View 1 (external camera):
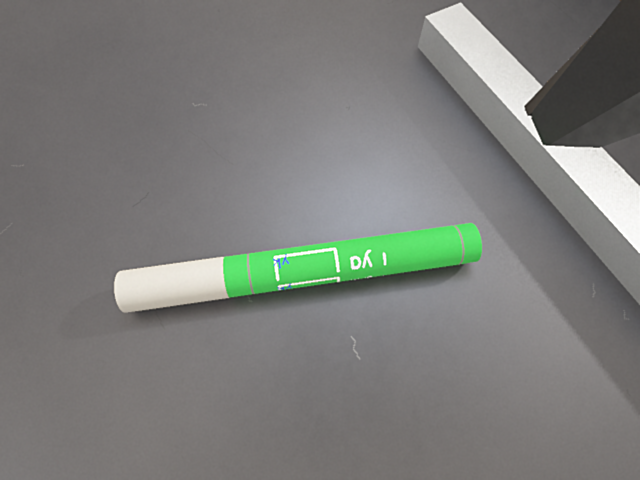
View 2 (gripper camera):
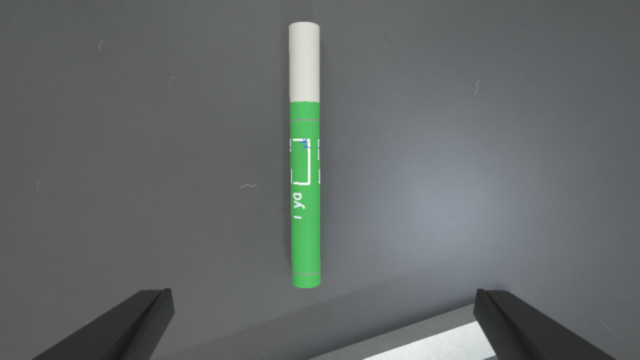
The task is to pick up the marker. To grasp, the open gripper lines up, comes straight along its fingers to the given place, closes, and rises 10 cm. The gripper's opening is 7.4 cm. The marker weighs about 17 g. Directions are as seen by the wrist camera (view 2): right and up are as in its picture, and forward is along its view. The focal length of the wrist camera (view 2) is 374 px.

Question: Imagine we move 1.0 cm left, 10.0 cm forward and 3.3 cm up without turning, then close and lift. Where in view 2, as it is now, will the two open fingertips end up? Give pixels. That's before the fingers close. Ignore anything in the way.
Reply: (230, 173) and (374, 173)

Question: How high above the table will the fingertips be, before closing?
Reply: 2.2 cm

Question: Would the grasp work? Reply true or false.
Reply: false
